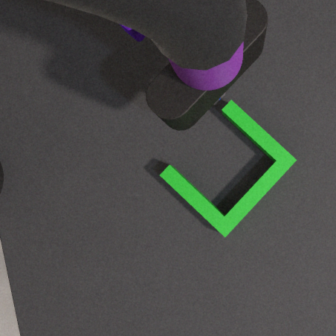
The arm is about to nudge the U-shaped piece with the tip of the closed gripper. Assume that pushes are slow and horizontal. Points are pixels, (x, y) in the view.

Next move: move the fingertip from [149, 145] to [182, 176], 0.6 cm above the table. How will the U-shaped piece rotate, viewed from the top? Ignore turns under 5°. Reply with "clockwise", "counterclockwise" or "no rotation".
counterclockwise
